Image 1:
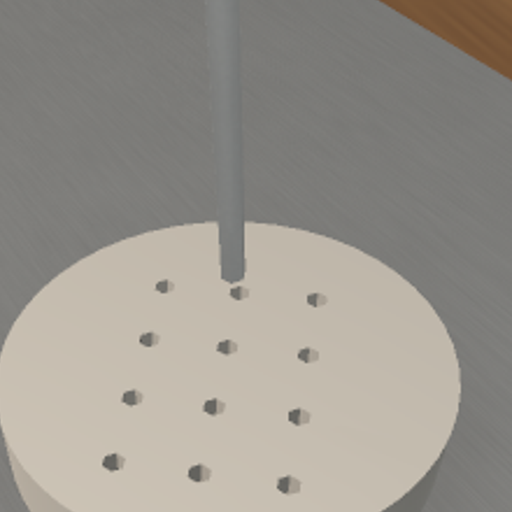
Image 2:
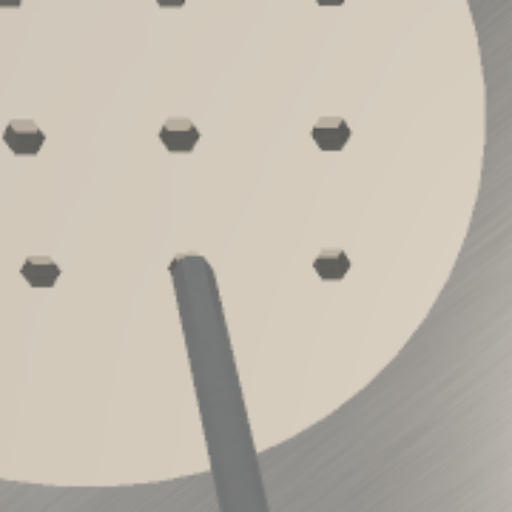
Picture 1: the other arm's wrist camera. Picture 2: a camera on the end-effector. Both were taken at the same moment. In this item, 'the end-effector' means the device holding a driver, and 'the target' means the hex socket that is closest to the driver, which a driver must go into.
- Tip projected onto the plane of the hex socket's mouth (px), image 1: (227, 408)
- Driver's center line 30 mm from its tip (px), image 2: (239, 486)
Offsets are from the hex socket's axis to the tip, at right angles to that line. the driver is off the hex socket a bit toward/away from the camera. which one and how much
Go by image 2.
toward, 2.4 mm
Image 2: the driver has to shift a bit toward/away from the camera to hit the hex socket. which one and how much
away, 2.4 mm
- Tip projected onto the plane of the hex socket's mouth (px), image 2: (178, 112)
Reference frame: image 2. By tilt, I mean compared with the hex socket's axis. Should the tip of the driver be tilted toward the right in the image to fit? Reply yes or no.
yes
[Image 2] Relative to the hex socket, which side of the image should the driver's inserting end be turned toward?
Right
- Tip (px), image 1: (233, 275)
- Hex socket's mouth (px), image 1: (214, 407)
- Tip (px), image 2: (192, 271)
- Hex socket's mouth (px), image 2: (179, 135)
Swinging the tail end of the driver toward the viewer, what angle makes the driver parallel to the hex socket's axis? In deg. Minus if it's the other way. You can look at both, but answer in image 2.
+3
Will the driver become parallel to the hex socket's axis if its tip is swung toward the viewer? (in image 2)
No
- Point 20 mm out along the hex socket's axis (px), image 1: (216, 321)
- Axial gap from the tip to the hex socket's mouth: 29.5 mm
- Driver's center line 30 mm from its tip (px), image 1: (226, 94)
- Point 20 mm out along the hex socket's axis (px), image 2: (188, 239)
